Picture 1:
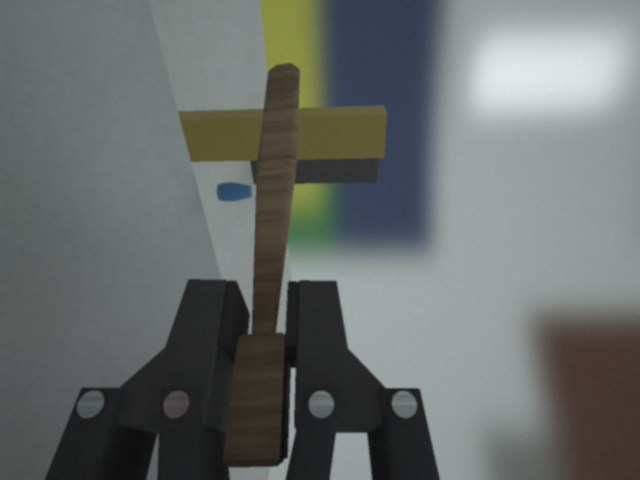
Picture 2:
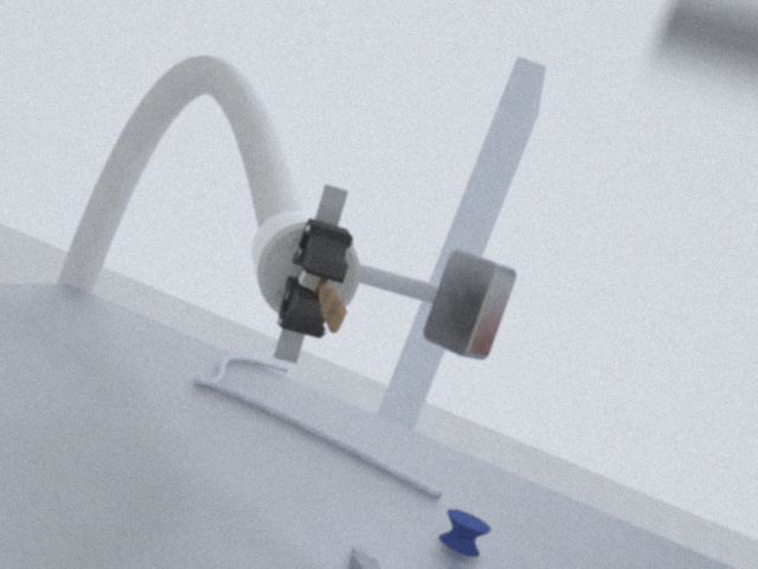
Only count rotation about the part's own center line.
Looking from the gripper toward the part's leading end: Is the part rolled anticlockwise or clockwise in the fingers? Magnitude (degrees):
Anticlockwise, 9 degrees
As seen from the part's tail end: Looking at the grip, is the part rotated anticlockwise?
Yes
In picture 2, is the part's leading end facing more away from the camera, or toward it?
Toward
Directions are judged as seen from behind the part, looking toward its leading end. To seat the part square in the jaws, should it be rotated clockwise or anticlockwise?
Clockwise
